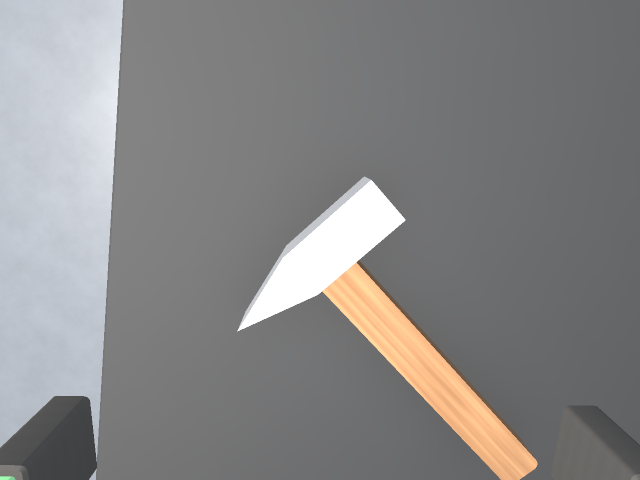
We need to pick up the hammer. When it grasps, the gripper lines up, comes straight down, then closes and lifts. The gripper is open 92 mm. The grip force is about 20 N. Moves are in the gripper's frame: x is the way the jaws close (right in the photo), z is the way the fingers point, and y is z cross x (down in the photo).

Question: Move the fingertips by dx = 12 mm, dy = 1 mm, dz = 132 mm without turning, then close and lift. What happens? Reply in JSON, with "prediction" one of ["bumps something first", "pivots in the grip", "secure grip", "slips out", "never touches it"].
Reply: {"prediction": "secure grip"}
